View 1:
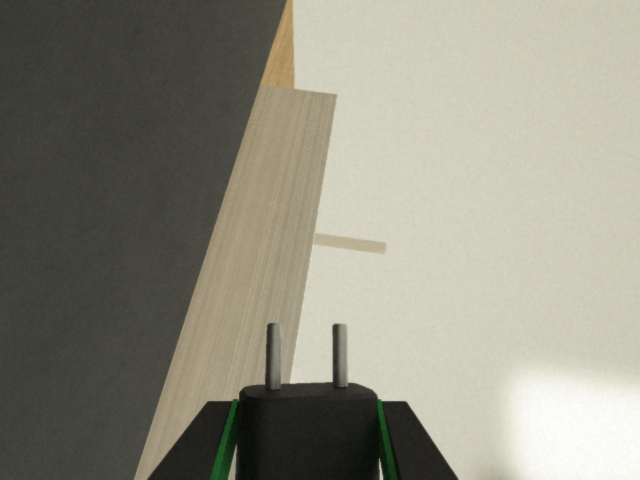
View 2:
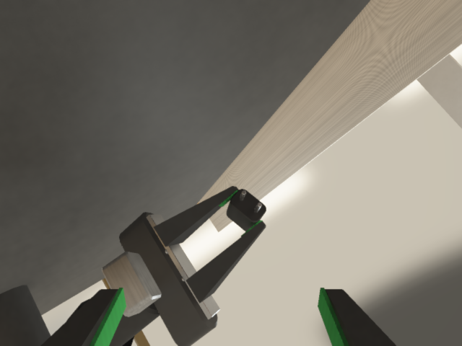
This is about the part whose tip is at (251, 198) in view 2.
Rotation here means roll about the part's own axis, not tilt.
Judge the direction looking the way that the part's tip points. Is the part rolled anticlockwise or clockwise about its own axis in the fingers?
clockwise
